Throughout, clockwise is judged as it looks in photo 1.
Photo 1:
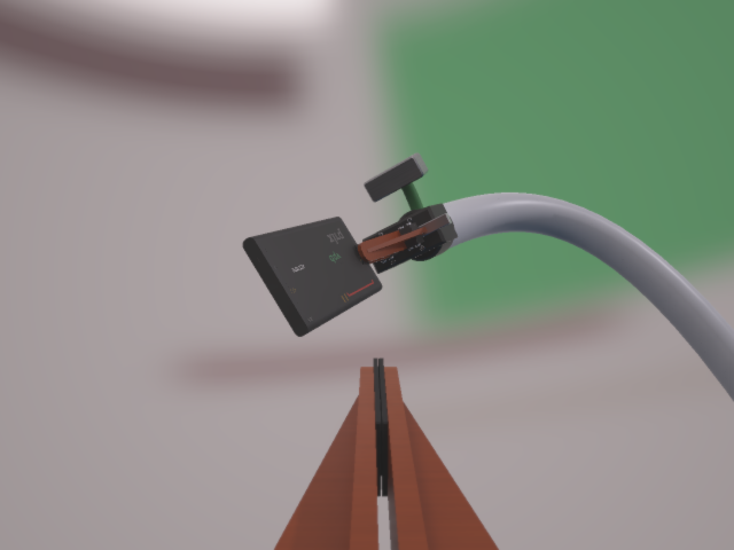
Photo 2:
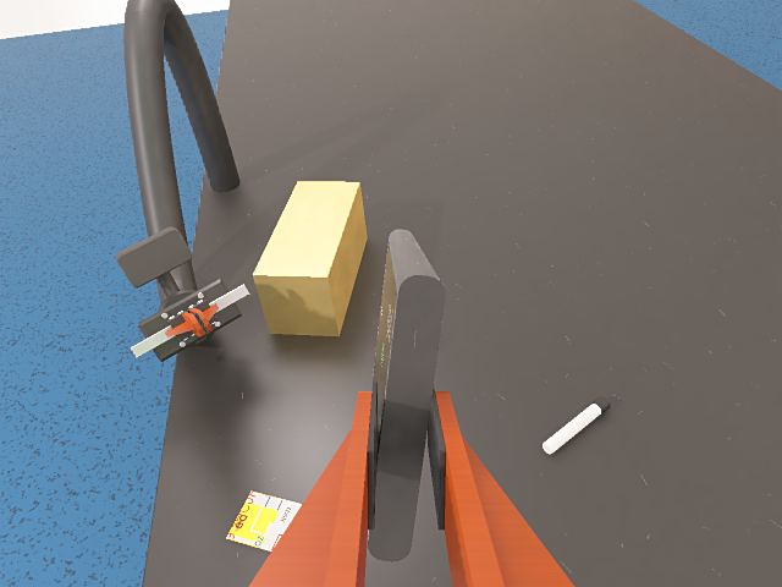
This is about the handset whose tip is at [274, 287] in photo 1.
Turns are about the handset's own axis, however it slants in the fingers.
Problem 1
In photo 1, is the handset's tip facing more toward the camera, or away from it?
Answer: Toward

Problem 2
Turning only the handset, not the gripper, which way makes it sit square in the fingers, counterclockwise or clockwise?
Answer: Clockwise

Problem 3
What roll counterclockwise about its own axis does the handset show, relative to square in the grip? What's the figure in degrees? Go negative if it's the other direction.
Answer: +7
